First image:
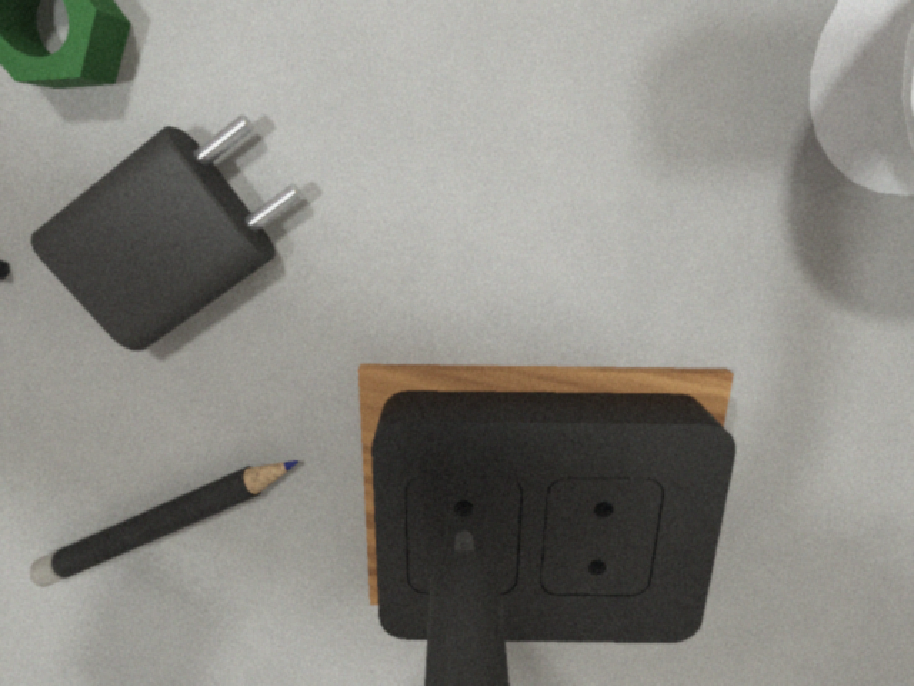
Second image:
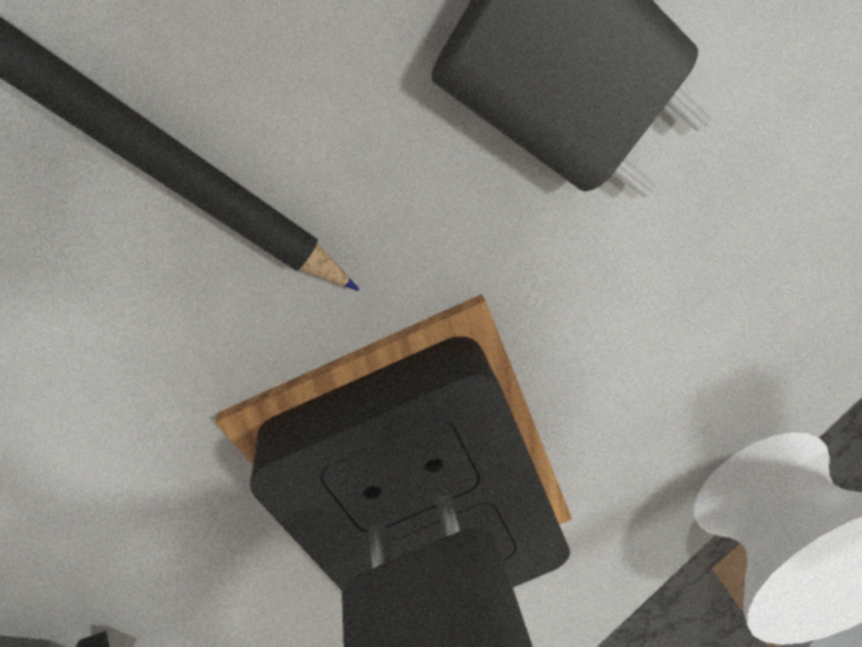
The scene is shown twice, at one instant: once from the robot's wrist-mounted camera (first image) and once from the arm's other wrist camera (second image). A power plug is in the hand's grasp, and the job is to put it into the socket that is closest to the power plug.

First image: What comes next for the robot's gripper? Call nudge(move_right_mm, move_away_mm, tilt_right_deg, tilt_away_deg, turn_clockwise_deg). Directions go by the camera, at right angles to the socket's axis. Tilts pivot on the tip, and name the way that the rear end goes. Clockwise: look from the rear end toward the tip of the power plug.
nudge(0.0, 0.1, 0, 0, 0)
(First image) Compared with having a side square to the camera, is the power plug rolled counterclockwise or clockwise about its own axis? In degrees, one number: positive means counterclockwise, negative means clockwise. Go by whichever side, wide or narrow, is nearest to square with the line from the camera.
-2
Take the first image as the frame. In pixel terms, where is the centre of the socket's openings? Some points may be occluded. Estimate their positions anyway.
[463, 537]
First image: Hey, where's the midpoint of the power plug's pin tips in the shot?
[463, 568]
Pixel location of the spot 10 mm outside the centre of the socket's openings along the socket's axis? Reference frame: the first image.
[463, 563]
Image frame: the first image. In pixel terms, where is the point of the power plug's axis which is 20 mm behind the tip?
[464, 633]
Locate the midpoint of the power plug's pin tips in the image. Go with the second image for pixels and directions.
[409, 513]
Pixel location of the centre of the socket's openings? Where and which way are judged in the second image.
[403, 479]
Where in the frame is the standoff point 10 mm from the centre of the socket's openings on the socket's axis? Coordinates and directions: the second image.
[408, 507]
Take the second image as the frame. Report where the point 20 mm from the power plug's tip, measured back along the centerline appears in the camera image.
[422, 584]
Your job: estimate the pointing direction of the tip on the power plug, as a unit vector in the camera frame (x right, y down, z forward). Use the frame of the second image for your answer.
[-0.18, -0.50, 0.85]
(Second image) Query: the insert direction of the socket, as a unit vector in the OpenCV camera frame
[-0.18, -0.49, 0.85]
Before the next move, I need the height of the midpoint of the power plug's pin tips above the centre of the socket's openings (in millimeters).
12
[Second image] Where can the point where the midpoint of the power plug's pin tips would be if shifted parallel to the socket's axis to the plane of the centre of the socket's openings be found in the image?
[403, 478]
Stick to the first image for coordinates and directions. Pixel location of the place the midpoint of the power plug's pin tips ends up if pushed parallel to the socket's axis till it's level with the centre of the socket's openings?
[463, 537]
